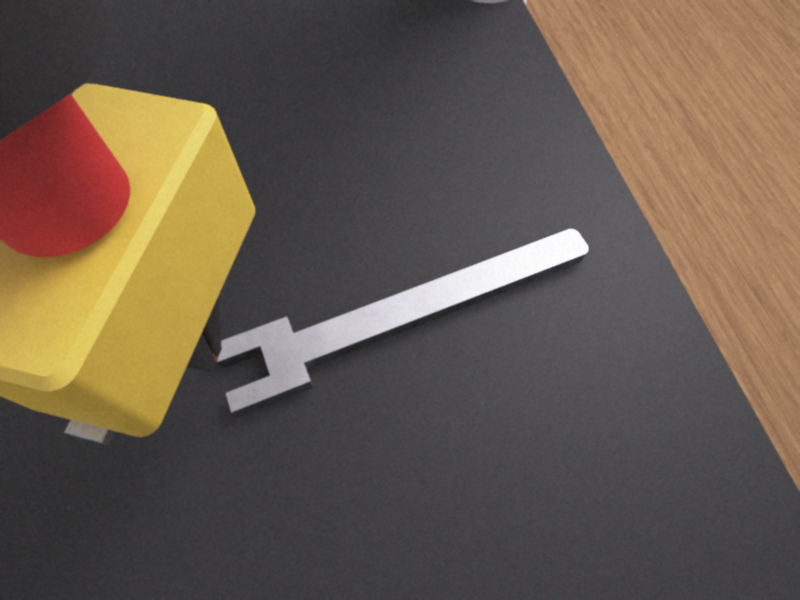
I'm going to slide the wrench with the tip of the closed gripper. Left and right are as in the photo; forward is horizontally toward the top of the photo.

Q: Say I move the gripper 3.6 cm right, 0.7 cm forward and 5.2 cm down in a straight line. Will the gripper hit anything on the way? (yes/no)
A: yes
